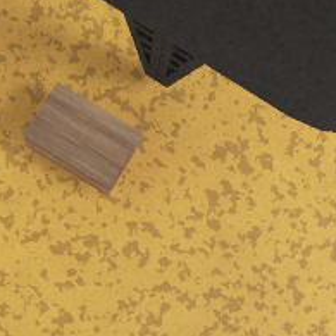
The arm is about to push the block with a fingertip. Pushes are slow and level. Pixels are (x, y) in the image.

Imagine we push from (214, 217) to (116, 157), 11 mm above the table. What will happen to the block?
It slides along with almost no turn.
